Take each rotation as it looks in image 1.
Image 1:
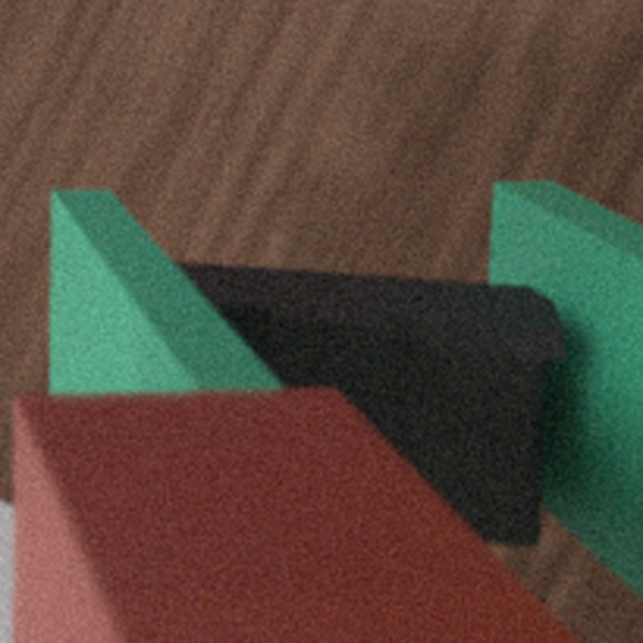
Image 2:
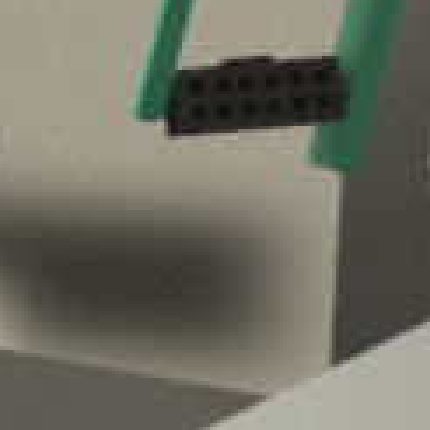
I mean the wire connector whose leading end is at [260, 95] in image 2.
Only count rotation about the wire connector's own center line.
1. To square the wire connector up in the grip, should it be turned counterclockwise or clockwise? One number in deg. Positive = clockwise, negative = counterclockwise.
-20
